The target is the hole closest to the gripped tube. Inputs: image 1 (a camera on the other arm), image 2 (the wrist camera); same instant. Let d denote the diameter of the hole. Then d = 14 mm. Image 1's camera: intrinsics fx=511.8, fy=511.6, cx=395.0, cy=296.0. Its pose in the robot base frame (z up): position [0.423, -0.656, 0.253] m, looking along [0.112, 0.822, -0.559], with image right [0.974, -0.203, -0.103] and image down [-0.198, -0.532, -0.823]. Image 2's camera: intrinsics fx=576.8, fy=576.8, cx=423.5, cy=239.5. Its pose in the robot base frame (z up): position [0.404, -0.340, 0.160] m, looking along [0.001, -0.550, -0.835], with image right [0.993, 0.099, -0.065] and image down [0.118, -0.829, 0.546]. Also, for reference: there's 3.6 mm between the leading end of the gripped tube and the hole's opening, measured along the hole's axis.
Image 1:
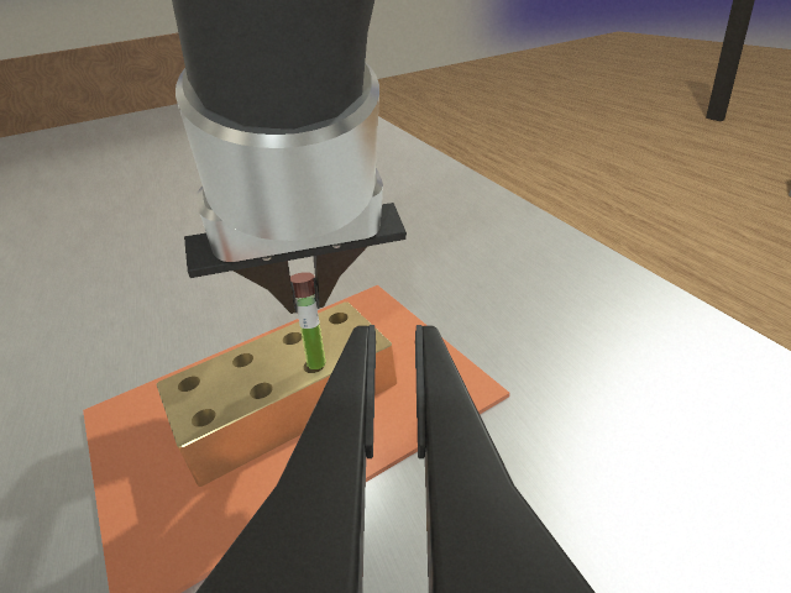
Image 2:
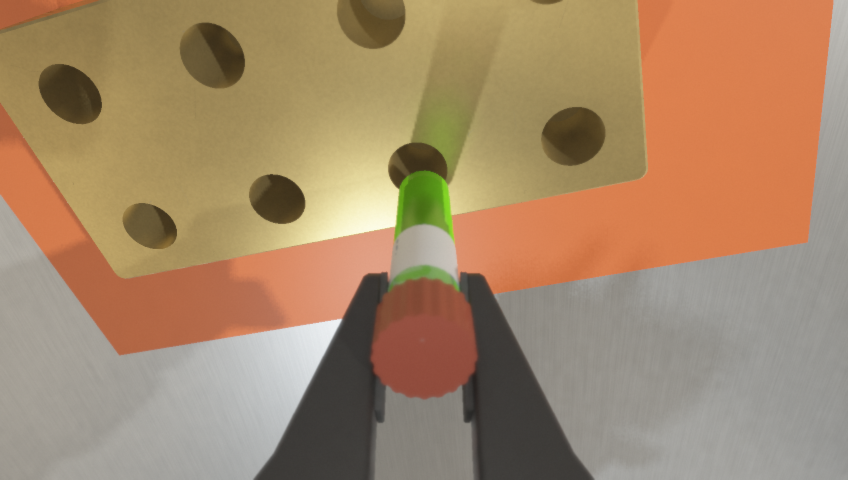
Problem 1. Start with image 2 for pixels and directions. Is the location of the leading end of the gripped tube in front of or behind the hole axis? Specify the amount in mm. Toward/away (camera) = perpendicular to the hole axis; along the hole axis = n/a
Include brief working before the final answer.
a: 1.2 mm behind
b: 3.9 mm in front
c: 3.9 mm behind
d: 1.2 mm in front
Image 2: tip at (424, 193), hole at (417, 170)
Image 1: tip at (316, 364), hole at (314, 365)
Let g be the gap along the axis, d the offset away from image 2's camera, and s the offset to the right in image 2
s ≈ 2.3 mm
In image 2 it looks 5.0 mm out along the axis: 0.45 g + 0.89 d - 0.02 s = 5.0
In image 1 it looks 0.1 mm out along the axis: 0.77 g - 0.63 d - 0.08 s = 0.1
Solving: g = 3.5 mm, d = 3.9 mm
So: c

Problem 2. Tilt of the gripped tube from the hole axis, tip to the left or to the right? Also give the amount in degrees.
3° left

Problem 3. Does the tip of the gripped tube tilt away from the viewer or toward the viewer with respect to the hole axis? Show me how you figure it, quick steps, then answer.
If it were straight, the gripped tube would be seen about 29° from end-on
It's seen about 22° from end-on
Its back end leans 29 - 22 = 7° toward the viewer, so its tip points away from the viewer
So: Away

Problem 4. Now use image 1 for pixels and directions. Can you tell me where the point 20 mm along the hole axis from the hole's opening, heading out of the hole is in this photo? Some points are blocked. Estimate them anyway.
(307, 341)

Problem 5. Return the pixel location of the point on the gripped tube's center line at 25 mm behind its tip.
(310, 330)

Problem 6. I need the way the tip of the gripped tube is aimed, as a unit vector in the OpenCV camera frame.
[0.08, 0.89, 0.45]

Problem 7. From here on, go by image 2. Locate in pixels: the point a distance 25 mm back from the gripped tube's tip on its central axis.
(424, 241)

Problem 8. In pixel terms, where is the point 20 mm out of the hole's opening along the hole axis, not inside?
(410, 213)

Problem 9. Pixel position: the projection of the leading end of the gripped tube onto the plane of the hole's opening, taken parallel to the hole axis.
(424, 185)

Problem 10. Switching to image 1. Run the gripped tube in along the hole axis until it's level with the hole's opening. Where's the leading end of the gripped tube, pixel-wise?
(317, 368)

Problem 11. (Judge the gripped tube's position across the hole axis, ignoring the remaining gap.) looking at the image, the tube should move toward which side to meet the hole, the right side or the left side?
the left side
